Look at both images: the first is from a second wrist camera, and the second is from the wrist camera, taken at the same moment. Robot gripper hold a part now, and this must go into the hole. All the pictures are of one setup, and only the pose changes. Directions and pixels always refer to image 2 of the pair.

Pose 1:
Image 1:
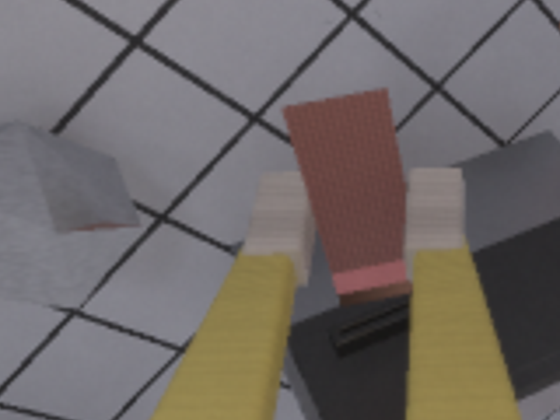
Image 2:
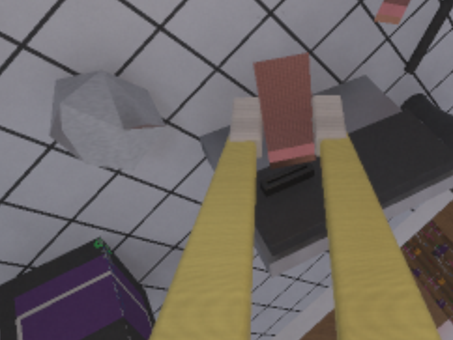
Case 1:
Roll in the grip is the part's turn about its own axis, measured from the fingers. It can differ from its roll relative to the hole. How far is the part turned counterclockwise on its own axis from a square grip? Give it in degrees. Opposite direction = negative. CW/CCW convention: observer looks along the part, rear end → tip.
10
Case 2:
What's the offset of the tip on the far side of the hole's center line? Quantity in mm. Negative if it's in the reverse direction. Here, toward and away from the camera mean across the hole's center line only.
-6
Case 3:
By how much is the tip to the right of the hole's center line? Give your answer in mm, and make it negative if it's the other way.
2
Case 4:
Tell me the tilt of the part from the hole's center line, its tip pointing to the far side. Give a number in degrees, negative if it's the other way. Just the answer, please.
1
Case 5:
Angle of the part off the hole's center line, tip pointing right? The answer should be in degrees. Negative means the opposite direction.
2

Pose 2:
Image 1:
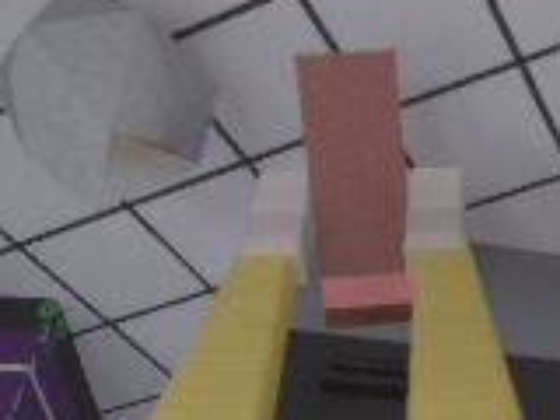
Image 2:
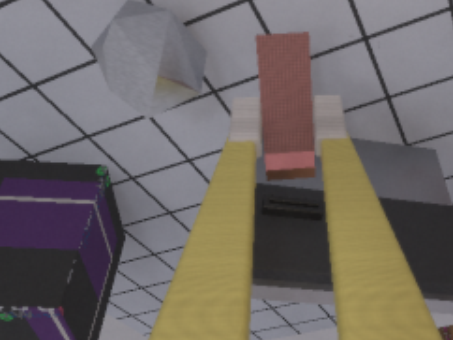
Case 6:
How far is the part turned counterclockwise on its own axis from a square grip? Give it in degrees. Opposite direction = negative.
3
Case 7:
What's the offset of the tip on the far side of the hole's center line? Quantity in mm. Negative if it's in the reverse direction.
3
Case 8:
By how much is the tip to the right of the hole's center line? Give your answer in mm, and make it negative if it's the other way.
-4
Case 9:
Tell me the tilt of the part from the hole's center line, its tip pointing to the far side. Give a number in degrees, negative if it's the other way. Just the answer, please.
-24
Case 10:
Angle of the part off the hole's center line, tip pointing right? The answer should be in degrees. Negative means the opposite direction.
20

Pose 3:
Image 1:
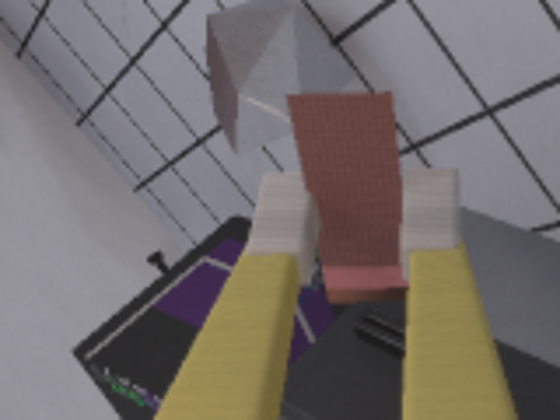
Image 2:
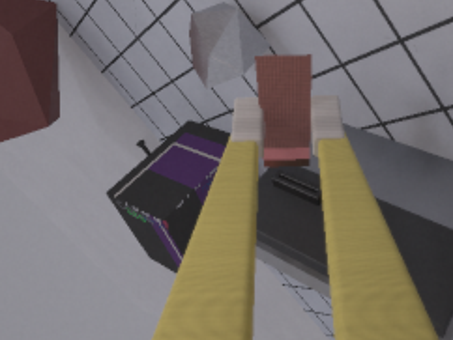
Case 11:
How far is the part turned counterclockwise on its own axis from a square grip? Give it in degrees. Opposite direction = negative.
0
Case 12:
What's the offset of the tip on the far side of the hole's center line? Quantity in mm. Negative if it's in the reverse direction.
-2
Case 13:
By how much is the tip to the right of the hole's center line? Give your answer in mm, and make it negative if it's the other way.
-3
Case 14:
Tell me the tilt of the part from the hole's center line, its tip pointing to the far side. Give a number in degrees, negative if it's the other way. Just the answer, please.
3
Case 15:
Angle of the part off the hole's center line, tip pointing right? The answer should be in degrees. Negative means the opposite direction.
-6

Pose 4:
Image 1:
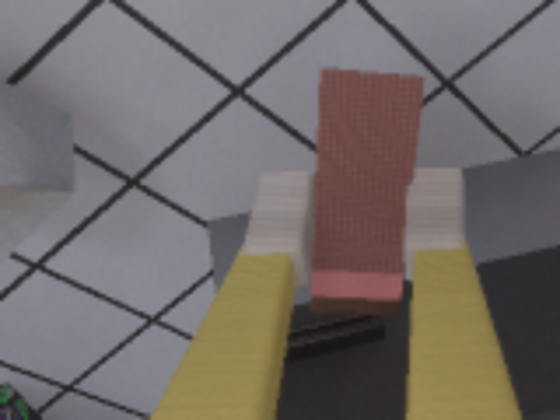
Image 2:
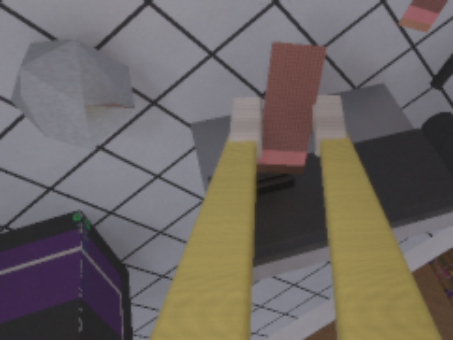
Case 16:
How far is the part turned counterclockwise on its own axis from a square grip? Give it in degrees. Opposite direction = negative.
5
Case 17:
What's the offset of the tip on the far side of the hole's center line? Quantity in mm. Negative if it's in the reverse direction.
1
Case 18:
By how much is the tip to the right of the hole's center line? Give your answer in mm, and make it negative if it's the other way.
6
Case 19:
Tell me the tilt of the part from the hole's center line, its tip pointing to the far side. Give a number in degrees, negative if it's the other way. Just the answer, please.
-12
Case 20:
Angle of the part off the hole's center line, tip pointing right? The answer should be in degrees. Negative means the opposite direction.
-9

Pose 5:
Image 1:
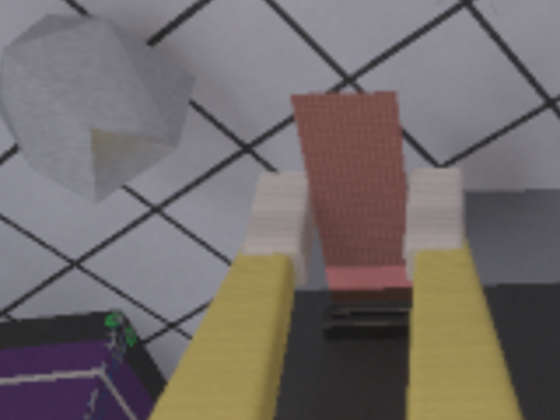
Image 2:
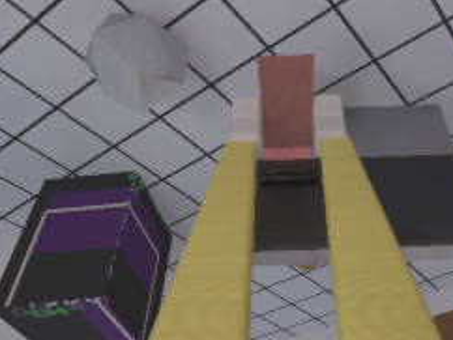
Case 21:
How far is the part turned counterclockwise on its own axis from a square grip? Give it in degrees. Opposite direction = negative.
0
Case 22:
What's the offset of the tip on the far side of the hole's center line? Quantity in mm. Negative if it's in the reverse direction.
0
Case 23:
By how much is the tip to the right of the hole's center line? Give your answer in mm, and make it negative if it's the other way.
0
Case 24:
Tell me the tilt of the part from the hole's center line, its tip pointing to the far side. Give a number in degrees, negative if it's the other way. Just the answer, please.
0
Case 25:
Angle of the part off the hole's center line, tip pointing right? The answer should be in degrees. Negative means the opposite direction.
0

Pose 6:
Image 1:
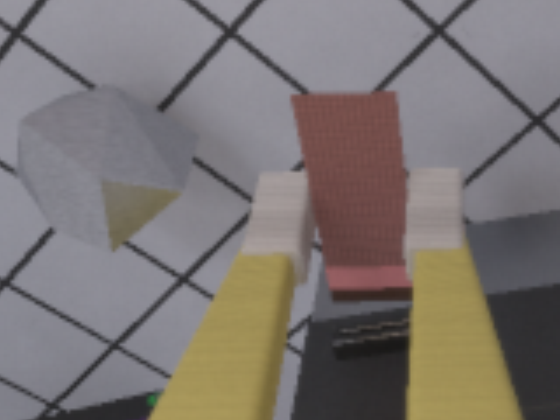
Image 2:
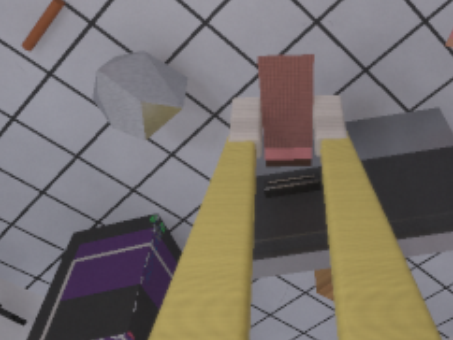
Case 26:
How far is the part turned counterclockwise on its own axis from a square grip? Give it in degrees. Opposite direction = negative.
0
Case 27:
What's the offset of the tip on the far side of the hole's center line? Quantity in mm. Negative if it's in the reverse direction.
-2
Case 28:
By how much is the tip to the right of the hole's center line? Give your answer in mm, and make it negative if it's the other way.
0
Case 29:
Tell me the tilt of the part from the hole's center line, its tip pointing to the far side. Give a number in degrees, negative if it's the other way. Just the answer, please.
10
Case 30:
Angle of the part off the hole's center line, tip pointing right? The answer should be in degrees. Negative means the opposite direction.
-7
